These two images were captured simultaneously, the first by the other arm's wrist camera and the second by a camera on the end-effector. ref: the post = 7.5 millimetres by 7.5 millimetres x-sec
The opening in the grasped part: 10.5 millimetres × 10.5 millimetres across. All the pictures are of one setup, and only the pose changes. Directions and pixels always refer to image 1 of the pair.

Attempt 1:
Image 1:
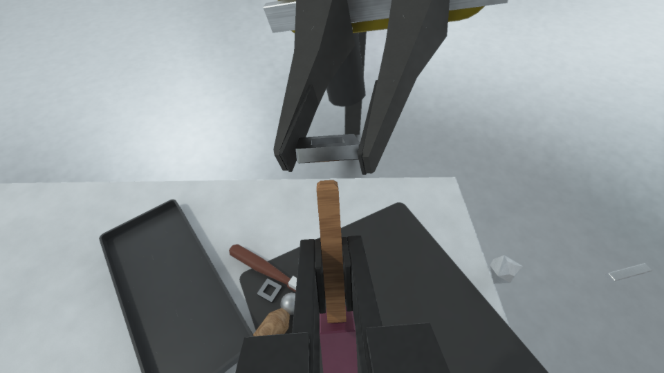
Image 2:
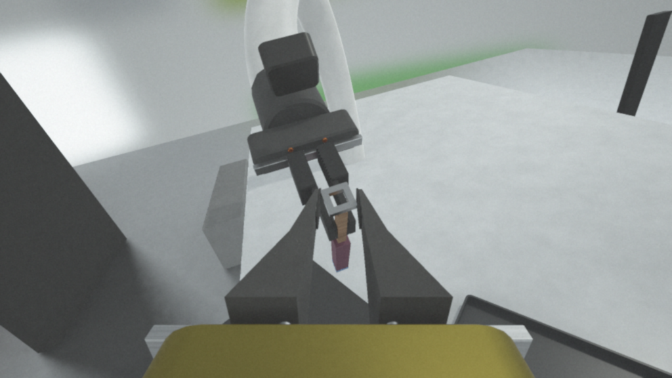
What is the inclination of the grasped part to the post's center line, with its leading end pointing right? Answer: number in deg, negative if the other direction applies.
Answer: 0.0
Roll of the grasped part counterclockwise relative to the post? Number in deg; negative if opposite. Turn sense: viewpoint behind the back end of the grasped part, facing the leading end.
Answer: 0.3
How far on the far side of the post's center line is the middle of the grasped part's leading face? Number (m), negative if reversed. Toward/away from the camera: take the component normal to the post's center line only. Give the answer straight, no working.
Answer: -0.0020
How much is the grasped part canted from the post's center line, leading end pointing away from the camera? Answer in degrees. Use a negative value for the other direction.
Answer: 0.0
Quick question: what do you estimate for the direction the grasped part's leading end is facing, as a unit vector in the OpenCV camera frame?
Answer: [0.06, 0.94, 0.33]

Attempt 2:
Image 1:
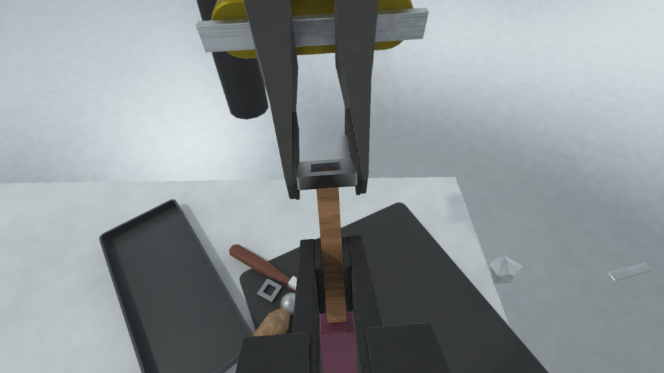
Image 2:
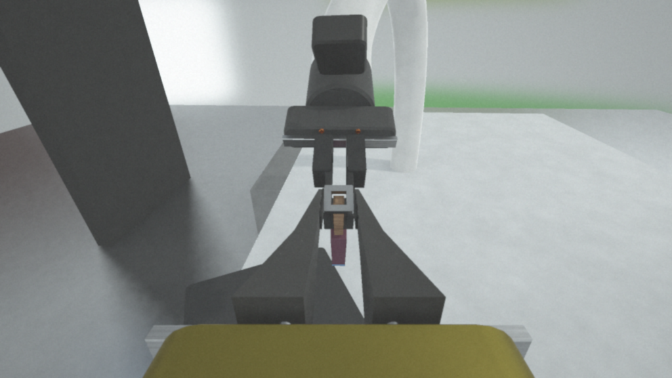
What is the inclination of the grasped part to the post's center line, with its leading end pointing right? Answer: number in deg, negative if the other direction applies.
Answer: 0.0
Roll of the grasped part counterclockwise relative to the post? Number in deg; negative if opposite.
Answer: 0.7
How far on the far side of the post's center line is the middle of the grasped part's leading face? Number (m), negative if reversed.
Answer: 0.0015
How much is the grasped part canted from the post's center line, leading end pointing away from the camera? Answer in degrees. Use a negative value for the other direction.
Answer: 0.0
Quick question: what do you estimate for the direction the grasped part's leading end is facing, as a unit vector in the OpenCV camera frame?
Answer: [0.06, 0.94, 0.33]

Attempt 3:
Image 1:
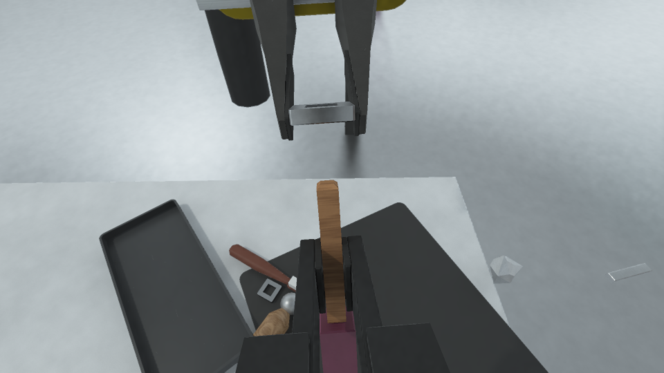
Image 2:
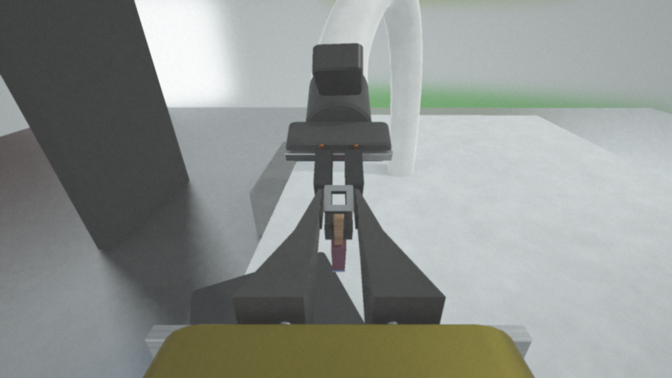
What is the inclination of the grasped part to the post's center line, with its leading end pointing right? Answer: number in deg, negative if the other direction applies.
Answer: 0.0
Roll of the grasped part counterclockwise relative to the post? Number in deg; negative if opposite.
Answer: 0.0
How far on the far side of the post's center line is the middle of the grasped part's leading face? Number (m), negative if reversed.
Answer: 0.0000
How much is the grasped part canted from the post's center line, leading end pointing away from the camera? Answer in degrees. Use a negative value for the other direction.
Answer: 0.0
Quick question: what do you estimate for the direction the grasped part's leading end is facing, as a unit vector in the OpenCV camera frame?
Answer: [0.06, 0.94, 0.33]

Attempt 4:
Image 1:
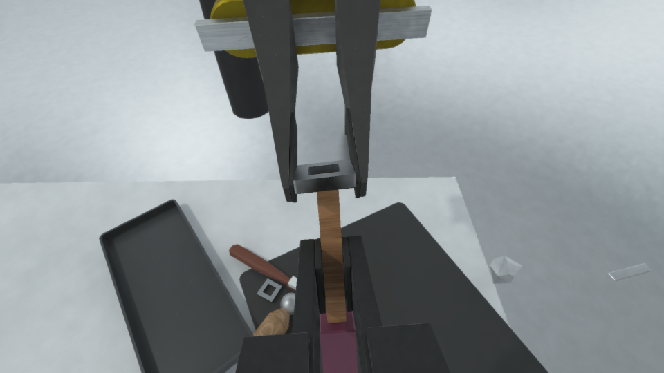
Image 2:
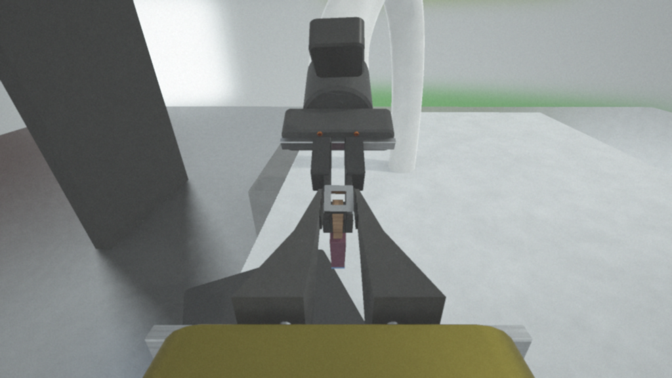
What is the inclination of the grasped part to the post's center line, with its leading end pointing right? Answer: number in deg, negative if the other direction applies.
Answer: 2.6
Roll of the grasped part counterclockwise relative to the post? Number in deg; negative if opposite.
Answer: 0.0
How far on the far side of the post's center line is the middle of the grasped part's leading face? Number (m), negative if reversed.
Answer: -0.0016
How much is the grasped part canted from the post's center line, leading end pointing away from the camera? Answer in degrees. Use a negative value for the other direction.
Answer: -0.8
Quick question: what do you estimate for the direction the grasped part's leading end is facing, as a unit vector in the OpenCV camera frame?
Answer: [0.11, 0.94, 0.32]
